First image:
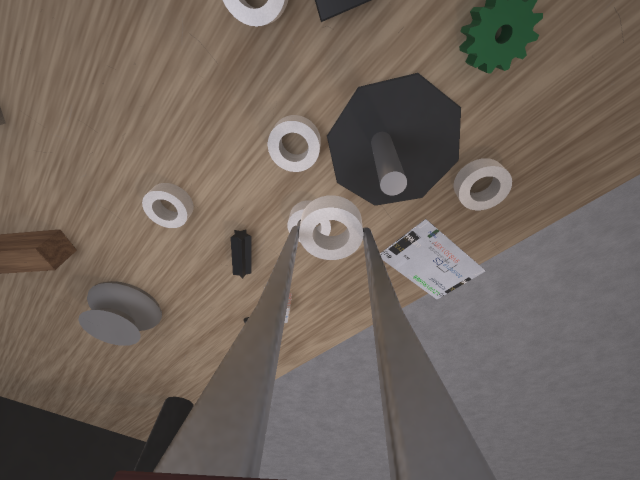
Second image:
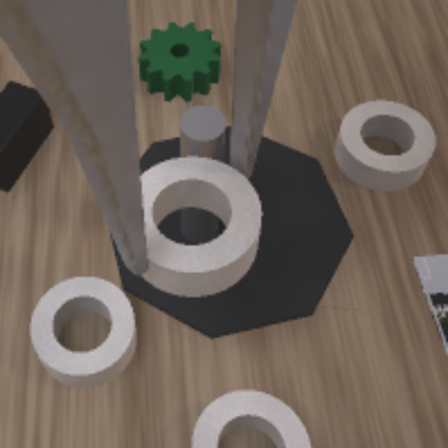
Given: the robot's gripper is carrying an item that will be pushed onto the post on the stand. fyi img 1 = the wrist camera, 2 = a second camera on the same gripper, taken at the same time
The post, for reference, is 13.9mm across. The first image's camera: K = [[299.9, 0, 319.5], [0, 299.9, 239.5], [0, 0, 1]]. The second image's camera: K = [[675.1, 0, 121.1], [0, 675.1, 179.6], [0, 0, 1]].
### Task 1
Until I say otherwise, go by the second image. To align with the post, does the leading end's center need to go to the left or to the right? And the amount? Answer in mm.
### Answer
Right, 2.3 mm
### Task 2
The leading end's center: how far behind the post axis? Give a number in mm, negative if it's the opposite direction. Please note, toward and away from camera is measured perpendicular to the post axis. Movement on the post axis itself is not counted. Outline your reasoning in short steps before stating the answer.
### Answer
The second image: leading end at (191, 238), post at (203, 122)
The first image: leading end at (331, 222), post at (393, 183)
Let g be the gap along the axis, d the offset away from the second image's camera, and s the offset to the right in the second image
s ≈ -2.3 mm
In the second image it looks -31.1 mm out along the axis: 0.63 g + 0.77 d + 0.01 s = -31.1
In the first image it looks -39.3 mm across the axis (right is positive): 0.95 d + 0.32 s = -39.3
Solving: g = 0.3 mm, d = -40.6 mm
=> -40.6
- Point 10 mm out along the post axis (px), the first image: (396, 193)
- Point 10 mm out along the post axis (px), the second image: (203, 101)
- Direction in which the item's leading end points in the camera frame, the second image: [0.09, 0.59, 0.80]
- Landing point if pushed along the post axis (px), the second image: (191, 239)
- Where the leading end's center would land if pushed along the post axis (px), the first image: (331, 221)
